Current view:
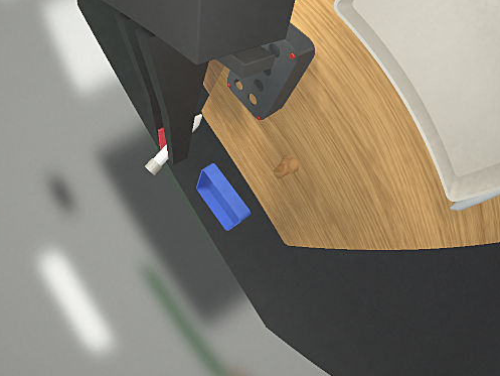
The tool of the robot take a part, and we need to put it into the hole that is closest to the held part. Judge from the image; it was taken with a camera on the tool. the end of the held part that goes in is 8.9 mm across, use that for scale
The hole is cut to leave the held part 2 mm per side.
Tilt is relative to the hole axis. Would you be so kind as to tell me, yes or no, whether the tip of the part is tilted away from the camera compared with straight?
No
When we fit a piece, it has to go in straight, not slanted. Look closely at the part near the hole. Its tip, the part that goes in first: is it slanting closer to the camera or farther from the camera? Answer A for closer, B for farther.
A
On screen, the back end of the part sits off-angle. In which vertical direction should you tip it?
Up
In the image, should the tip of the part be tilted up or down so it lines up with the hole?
down
